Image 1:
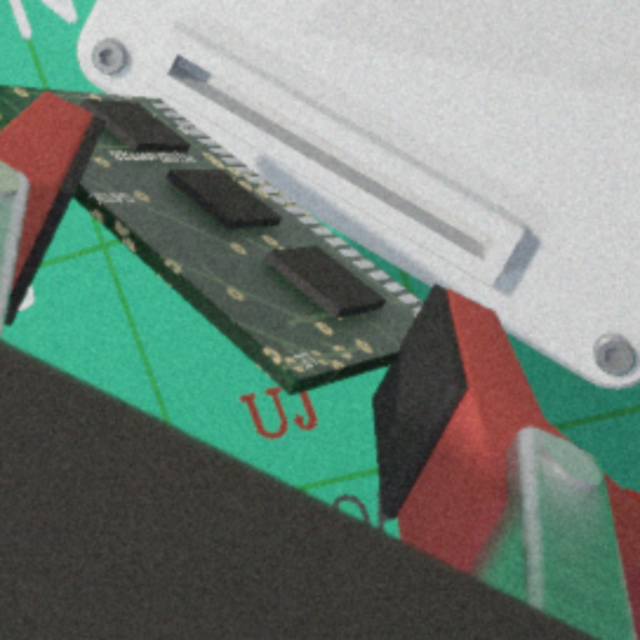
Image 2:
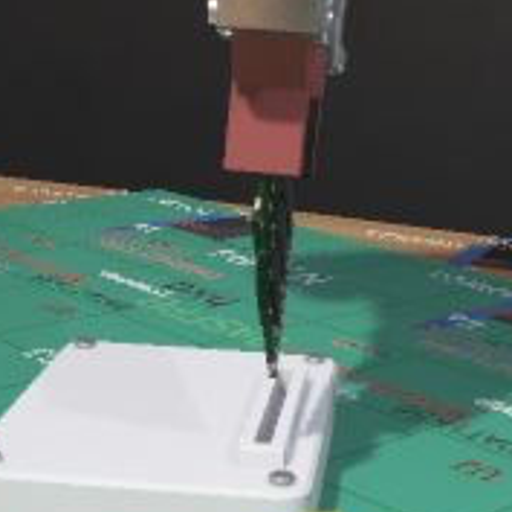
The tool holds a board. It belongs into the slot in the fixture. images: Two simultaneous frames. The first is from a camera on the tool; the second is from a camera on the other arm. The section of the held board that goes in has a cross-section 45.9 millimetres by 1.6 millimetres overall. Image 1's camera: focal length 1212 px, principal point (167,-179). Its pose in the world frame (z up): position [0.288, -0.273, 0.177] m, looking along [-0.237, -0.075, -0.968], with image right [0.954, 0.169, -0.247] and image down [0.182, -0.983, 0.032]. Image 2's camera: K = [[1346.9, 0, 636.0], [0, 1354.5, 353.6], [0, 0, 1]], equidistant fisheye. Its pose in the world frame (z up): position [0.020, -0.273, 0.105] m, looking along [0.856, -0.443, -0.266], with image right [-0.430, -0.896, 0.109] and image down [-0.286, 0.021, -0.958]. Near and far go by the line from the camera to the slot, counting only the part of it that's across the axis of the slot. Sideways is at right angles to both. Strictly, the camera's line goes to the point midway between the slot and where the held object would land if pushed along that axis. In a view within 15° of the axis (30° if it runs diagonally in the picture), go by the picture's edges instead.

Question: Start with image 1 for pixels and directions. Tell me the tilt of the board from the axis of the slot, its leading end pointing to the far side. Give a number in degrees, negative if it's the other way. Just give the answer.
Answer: 7
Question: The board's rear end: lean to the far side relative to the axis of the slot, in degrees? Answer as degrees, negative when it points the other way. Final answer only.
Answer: -7
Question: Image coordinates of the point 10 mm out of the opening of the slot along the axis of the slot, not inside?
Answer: (316,178)
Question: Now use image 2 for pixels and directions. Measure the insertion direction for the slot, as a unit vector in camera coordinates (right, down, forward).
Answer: [-0.11, 0.96, 0.27]
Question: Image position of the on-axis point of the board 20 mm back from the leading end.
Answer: (274,218)
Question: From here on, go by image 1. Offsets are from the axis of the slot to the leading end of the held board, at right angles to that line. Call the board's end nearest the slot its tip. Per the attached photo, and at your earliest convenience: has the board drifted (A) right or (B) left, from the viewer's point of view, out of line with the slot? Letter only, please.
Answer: B
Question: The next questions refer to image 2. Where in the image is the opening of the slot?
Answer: (275,403)
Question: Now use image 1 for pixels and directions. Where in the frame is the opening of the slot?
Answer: (326,154)
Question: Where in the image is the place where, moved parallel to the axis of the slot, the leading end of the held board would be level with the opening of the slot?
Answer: (317,154)
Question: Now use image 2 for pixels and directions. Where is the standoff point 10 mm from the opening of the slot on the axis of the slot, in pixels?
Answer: (277,355)
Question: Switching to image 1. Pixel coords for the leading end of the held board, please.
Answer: (293,210)
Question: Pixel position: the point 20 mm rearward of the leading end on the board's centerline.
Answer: (201,214)
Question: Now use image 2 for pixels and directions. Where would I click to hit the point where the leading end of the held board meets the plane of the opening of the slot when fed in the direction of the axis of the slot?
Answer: (277,404)
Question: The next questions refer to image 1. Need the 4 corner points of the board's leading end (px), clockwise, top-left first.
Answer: (163,99), (459,330), (452,343), (157,110)
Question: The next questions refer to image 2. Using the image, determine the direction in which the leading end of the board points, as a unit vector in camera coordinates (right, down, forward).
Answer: [-0.09, 0.75, 0.66]
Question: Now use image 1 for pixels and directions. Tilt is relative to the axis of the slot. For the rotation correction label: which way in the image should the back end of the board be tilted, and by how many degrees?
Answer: Right, 25°
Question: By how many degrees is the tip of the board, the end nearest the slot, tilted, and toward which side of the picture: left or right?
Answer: 25° to the right
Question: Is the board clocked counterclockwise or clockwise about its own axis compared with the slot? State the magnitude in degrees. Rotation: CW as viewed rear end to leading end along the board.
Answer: 1° counterclockwise
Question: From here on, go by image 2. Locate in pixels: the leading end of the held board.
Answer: (281,300)
